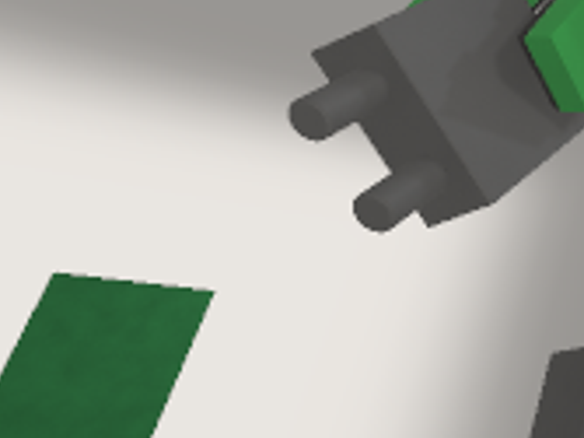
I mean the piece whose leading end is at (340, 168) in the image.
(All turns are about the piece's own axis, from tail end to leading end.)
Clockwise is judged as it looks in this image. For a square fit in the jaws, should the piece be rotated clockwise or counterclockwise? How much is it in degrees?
Clockwise, 20°

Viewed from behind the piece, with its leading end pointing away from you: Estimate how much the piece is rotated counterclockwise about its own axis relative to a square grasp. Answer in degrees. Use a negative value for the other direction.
-20
